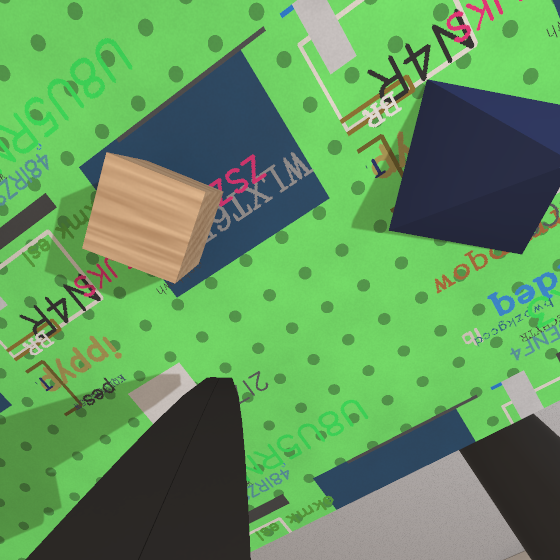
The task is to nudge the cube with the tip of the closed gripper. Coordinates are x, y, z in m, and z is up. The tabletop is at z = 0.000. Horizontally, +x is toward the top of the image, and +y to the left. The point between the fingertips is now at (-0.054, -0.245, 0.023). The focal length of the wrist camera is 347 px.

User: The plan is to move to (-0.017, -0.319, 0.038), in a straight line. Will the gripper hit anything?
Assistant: No.
